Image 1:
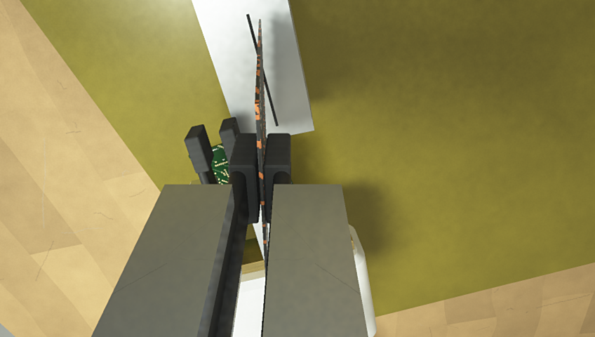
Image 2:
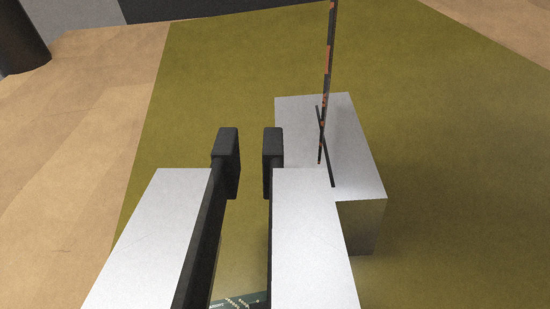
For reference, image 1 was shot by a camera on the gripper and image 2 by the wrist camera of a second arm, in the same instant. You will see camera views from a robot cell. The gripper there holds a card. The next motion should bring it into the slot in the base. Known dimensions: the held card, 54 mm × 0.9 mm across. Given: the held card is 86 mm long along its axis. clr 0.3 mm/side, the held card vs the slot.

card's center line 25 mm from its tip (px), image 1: (262, 106)

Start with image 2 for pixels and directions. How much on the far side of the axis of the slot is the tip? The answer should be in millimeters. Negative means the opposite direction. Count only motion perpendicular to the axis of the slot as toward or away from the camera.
0
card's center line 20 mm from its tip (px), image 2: (328, 73)
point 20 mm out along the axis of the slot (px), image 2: (324, 100)
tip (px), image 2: (324, 119)
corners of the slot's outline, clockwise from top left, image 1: (246, 16), (249, 15), (278, 124), (275, 124)
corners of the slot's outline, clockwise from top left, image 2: (315, 106), (318, 106), (335, 185), (331, 185)
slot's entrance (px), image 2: (323, 140)

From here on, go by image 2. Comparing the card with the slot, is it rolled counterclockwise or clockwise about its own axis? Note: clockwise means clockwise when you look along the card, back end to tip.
clockwise

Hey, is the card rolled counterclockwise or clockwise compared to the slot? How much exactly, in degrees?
12° clockwise

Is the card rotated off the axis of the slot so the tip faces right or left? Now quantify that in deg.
2° left

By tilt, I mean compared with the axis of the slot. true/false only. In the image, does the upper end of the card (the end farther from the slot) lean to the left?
false
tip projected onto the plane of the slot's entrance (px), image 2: (324, 140)
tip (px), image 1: (263, 83)

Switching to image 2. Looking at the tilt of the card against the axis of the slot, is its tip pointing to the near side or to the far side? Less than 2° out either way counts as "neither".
neither

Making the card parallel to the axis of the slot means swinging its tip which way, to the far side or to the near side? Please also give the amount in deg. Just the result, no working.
1° to the far side
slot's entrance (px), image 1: (263, 74)
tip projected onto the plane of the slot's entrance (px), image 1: (264, 75)
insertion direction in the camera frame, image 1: [-0.03, -0.55, 0.84]
